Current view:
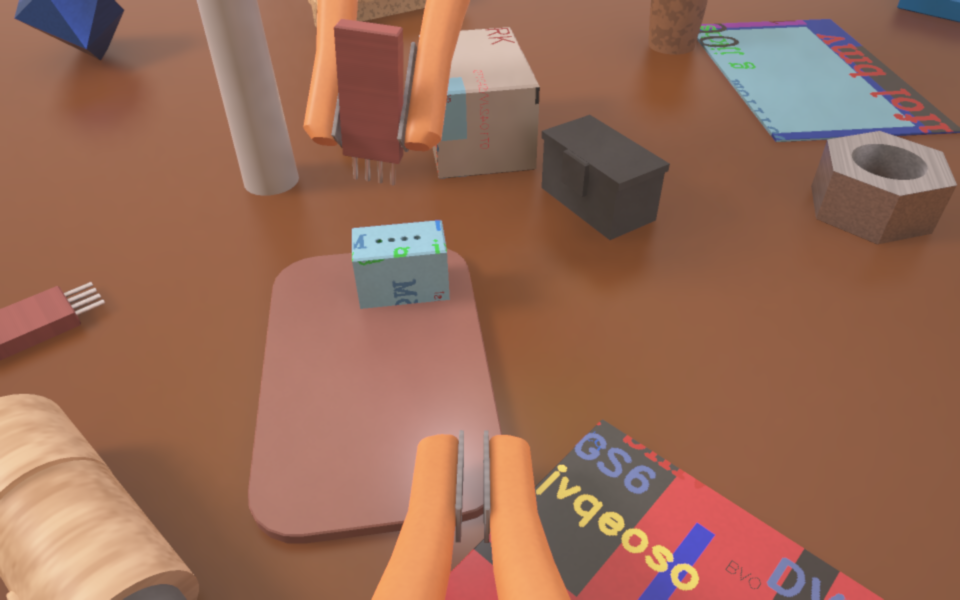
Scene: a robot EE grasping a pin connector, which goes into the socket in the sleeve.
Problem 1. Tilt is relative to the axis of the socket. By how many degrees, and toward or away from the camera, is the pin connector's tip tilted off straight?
2.2 degrees, away from the camera.

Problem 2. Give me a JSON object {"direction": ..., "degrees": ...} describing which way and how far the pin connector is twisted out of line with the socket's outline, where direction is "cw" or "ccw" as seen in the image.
{"direction": "cw", "degrees": 17.9}

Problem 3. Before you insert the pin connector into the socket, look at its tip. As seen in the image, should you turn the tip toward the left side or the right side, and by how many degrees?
The right side, 4.5 degrees

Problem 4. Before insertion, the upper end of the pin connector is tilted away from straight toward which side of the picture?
Right

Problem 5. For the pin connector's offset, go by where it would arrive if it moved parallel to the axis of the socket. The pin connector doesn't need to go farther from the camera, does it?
No, it doesn't.

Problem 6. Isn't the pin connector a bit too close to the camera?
No
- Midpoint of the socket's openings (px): [398, 238]
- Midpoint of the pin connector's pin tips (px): [374, 180]
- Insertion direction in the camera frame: [0.01, 0.74, 0.67]
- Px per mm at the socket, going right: 5.0
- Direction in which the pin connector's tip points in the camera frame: [-0.07, 0.73, 0.68]
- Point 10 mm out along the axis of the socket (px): [393, 196]
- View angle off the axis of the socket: 53.6 degrees
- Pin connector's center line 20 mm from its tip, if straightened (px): [361, 86]
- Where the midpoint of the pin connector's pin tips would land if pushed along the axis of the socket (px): [379, 217]
